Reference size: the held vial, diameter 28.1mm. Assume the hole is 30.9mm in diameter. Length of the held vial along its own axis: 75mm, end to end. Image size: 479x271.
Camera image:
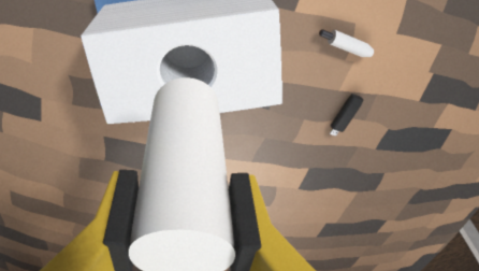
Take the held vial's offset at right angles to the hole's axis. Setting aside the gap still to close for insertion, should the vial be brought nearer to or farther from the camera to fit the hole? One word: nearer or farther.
farther
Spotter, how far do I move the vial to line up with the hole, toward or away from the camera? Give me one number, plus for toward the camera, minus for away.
-7.6 mm
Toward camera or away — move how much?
7.6 mm away from the camera.
